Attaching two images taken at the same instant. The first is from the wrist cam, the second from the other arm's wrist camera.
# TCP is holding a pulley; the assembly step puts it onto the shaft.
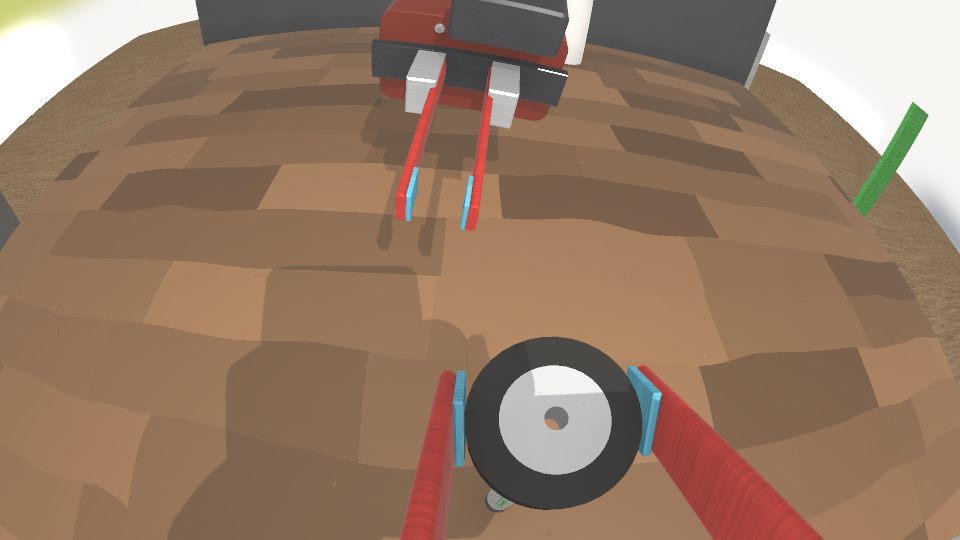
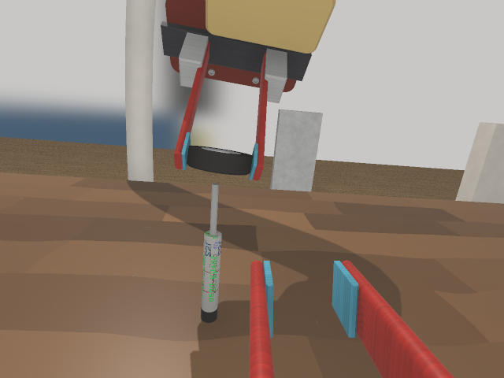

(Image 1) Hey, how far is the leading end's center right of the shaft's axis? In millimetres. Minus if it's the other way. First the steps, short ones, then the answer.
Leading end at [548, 429], shaft at [545, 448]
Gap along the axis ≈ 8.9 mm
Pushed straight on, it lands at [539, 441]
Its miss has a component of 6.4 px left
Scale that way ≈ 4.34 px/mm
Offset = 6.4 / 4.34 = 1.5 mm
Answer: -1.5

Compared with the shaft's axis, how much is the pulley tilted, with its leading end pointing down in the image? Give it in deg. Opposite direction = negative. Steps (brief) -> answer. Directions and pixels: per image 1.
Leading end at [548, 429]
10 mm back along its center line: [556, 417]
If it were straight, that would be at [560, 412]
The difference has a component of 4.8 px down in the image
At about 5.05 px/mm, that's 4.8 / 5.05 = 1.0 mm
Its back end leans asin(1.0 / 10) = 6° that way, so its leading end points up in the image
Answer: -6

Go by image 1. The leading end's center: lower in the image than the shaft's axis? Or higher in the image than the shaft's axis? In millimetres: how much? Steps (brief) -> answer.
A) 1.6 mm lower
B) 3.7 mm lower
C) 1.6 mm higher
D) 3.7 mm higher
Leading end at [548, 429], shaft at [545, 448]
Gap along the axis ≈ 8.9 mm
Pushed straight on, it lands at [539, 441]
Its miss has a component of 6.7 px up in the image
Scale that way ≈ 4.17 px/mm
Offset = 6.7 / 4.17 = 1.6 mm
Answer: C

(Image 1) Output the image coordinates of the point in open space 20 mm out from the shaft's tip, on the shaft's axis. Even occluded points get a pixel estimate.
[571, 418]

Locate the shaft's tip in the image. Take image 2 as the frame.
[215, 184]

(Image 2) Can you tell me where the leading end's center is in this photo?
[218, 168]

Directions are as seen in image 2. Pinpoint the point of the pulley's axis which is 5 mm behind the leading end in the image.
[220, 159]

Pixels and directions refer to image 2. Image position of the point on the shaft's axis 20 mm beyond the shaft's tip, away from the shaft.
[217, 147]

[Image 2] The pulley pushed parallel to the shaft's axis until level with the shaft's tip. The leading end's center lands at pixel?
[217, 185]
